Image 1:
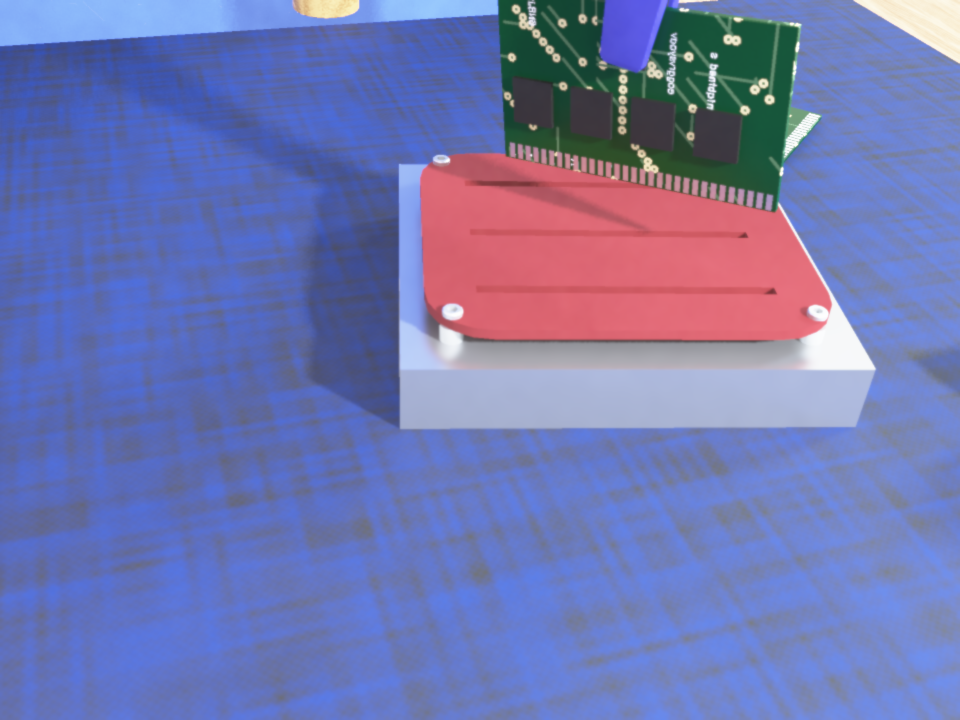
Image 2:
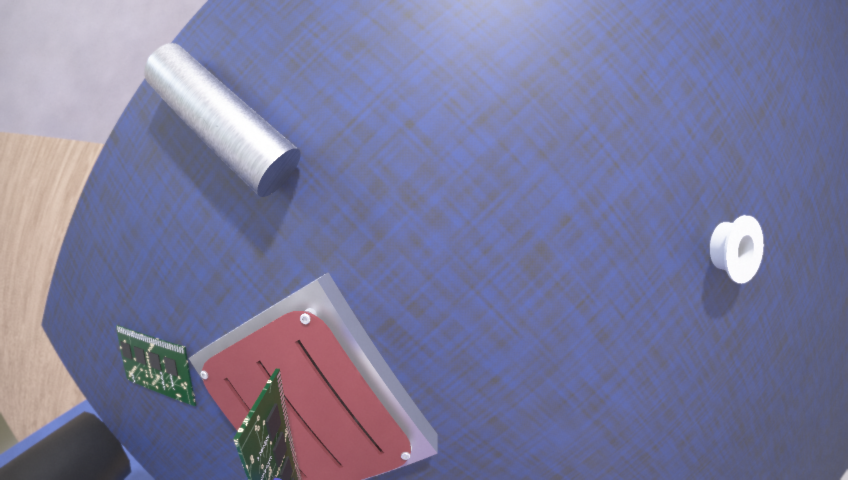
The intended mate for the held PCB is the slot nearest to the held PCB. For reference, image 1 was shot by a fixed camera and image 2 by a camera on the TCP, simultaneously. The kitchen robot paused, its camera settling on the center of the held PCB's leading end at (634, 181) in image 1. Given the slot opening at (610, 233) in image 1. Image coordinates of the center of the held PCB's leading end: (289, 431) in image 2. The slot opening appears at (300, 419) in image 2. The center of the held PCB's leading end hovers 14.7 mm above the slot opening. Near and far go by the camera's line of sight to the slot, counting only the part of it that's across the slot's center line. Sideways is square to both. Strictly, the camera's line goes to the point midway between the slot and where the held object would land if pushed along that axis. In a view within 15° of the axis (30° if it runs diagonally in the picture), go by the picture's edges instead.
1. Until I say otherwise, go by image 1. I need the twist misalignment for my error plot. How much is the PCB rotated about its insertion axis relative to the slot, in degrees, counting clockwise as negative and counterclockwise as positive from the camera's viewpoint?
-33.2°
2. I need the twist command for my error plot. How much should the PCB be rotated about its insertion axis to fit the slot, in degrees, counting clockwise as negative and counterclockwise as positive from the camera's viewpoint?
33.2°
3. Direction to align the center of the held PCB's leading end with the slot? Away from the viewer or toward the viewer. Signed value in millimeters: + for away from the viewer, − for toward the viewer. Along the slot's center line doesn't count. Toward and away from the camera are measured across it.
+2
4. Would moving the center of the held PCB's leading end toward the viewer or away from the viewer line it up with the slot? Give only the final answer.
away
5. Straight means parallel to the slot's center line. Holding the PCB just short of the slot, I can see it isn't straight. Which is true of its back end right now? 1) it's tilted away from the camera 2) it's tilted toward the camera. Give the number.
2
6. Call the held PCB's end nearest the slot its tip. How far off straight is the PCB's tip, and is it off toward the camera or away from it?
2.1°, away from the camera
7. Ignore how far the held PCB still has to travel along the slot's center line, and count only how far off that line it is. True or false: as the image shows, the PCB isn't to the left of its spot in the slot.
True
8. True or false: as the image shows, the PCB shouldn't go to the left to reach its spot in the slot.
False
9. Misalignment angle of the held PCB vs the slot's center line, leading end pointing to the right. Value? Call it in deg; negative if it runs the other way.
+6.1
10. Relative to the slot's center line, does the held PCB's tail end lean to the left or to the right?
left
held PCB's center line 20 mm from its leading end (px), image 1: (636, 96)
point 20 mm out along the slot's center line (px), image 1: (621, 154)
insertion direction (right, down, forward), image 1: [-0.05, 0.79, 0.61]
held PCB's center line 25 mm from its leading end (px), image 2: (271, 474)
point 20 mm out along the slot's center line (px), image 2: (284, 445)
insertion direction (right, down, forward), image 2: [0.02, -0.11, 0.99]
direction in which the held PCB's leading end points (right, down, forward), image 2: [-0.04, -0.20, 0.98]
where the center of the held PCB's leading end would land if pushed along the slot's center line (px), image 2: (300, 412)
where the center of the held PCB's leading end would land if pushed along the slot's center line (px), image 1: (625, 239)
